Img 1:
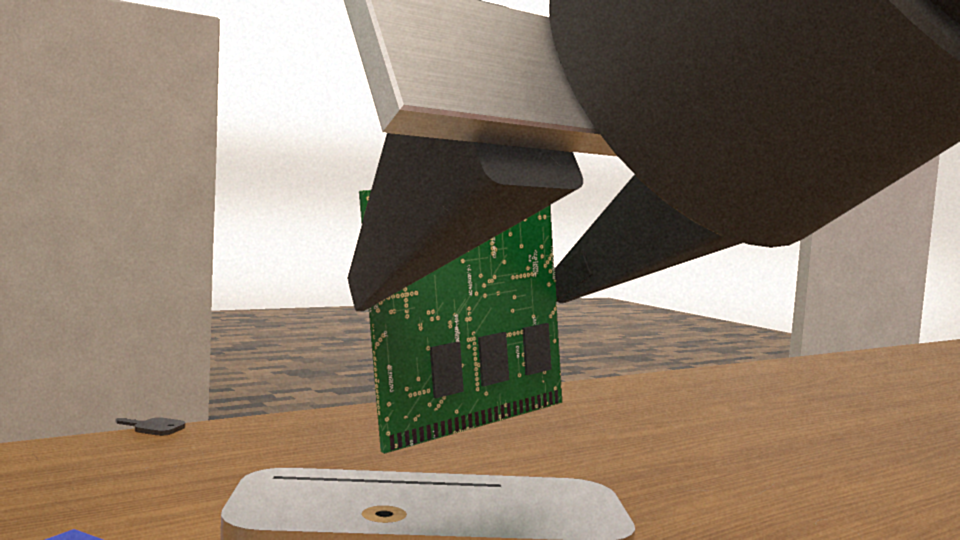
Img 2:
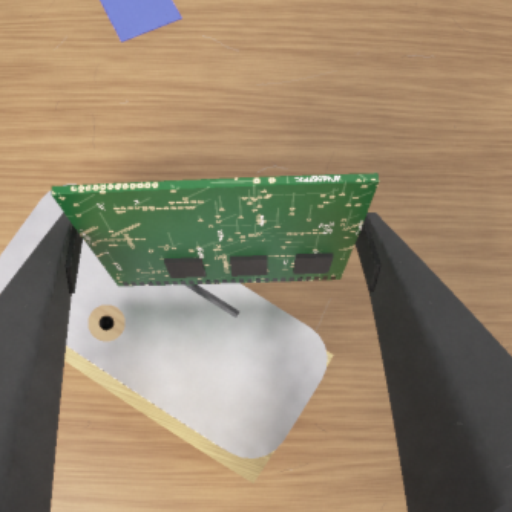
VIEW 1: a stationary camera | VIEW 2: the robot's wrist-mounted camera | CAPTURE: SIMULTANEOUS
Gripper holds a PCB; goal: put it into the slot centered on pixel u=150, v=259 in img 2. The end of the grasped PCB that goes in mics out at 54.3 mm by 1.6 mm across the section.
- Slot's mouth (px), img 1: (388, 481)
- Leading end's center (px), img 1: (478, 426)
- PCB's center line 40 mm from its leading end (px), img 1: (466, 264)
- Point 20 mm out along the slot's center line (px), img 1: (392, 400)
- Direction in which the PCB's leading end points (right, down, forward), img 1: [0.07, 0.99, 0.11]
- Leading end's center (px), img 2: (228, 280)
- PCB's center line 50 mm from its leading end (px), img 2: (216, 204)
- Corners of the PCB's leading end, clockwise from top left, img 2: (121, 280), (337, 273), (337, 280), (121, 286)
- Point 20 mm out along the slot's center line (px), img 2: (147, 239)
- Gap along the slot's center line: 14 mm
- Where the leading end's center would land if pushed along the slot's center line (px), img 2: (224, 291)
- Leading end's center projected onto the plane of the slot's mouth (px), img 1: (475, 480)

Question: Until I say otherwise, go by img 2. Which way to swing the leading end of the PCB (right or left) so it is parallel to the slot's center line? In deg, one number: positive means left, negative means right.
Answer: 6

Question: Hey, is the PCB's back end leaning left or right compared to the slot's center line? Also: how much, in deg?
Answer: Left, 6°

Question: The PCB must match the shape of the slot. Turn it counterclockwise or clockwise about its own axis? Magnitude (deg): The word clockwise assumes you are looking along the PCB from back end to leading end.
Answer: Clockwise, 33°

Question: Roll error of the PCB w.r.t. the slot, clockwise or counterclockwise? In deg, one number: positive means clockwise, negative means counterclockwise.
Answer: -33

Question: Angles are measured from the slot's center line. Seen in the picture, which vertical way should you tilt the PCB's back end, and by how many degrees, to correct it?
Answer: Down, 4°

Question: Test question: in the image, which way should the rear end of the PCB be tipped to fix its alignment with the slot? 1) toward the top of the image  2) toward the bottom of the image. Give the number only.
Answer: 2

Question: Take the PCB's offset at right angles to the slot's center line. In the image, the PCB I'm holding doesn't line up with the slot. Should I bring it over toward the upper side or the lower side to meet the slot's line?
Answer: upper
